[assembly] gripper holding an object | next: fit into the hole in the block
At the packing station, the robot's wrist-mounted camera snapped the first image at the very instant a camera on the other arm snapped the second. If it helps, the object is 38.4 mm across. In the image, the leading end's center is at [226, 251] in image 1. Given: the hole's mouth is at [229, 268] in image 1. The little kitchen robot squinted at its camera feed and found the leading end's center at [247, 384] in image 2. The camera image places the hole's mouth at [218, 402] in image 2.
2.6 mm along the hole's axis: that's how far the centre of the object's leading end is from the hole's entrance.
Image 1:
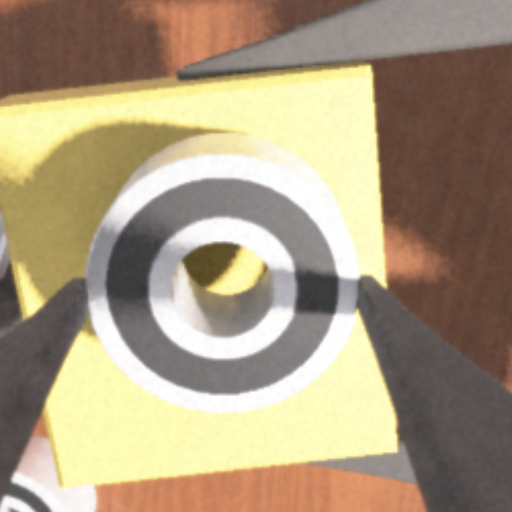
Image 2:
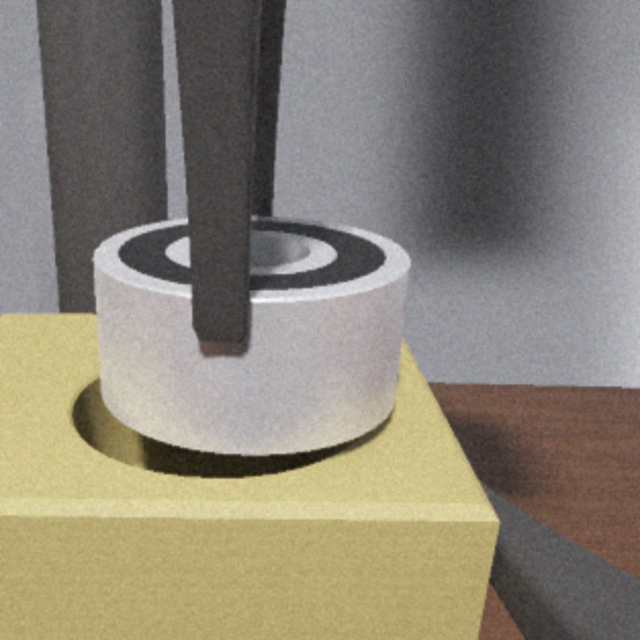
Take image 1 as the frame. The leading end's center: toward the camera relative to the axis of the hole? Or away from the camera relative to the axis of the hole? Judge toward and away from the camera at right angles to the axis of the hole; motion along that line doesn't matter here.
toward
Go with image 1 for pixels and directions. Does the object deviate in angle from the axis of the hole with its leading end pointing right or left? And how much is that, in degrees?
0°
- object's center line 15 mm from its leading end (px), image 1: [223, 283]
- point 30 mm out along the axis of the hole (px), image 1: [225, 344]
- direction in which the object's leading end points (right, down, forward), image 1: [-0.02, -0.30, 0.95]
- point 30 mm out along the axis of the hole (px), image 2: [220, 171]
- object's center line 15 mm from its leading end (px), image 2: [250, 274]
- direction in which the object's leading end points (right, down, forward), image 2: [-0.01, 0.90, 0.44]
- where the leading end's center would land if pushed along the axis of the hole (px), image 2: [247, 402]
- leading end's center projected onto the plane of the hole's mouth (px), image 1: [226, 246]
